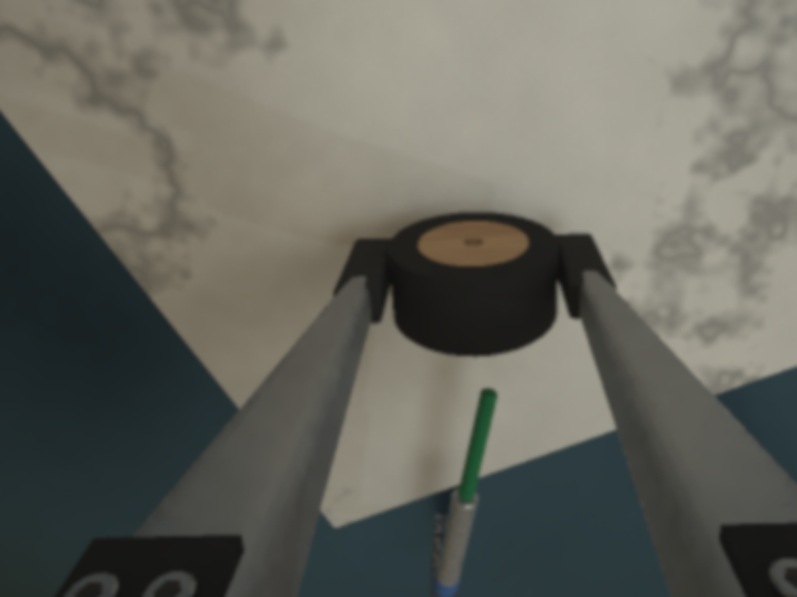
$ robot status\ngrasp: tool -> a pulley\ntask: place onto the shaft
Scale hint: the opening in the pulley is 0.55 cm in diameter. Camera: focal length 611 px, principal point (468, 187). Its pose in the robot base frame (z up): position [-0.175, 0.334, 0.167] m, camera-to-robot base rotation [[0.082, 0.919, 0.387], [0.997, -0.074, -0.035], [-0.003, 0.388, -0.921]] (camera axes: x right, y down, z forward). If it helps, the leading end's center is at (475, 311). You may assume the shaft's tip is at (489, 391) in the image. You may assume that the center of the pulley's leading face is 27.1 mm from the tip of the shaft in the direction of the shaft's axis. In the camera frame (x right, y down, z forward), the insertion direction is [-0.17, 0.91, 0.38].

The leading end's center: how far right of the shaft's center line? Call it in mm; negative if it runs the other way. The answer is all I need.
-8.7

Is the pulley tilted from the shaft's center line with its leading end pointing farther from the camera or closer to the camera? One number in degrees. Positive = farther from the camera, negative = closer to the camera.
-2.6

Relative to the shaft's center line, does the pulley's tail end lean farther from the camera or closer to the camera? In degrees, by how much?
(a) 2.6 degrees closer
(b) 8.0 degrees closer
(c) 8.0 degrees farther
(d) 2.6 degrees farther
d

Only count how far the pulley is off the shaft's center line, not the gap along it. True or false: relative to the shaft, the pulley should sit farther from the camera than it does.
True

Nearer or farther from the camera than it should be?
nearer

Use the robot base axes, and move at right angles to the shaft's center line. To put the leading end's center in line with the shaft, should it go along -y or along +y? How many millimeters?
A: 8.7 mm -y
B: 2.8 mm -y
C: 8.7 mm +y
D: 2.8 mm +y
C

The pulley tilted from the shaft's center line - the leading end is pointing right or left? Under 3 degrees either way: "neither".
Right

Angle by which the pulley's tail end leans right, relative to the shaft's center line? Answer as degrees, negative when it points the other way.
-11.6

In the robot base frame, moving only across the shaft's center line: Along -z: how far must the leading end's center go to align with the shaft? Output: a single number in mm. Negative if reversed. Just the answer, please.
1.0

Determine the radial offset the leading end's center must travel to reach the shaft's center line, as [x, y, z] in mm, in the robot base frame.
[2.2, 8.7, -1.0]

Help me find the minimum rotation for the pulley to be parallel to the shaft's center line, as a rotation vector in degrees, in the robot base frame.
[1, 4, -11]

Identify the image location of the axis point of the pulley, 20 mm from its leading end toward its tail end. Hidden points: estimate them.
(473, 243)

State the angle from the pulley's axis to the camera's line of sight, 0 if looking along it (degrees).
60.0 degrees

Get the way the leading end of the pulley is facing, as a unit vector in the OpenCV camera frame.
[0.03, 0.95, 0.32]

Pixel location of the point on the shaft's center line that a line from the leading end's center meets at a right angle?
(507, 314)

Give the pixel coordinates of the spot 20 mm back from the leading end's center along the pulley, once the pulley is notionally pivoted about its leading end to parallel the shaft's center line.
(488, 247)
